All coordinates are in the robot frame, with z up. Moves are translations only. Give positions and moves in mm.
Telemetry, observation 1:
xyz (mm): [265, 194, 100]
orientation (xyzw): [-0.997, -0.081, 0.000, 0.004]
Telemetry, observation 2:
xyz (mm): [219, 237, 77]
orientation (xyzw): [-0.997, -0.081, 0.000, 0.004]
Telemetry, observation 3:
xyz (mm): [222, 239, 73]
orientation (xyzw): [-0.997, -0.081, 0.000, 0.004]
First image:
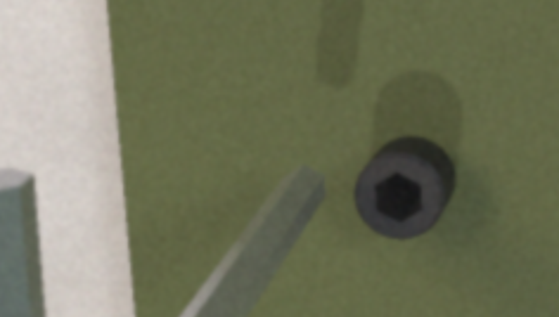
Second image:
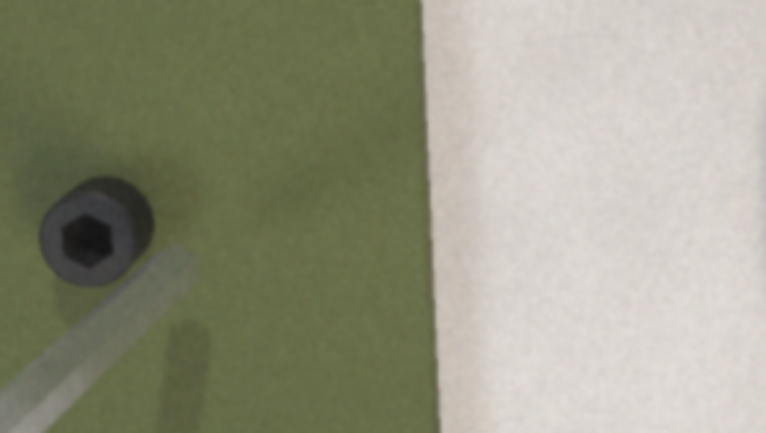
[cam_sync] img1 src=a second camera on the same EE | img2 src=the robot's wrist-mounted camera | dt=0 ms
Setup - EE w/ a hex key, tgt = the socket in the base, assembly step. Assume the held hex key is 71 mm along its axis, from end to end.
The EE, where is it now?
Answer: [222, 239, 73]
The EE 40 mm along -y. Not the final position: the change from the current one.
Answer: [0, -40, 0]
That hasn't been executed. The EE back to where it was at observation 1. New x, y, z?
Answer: [265, 194, 100]
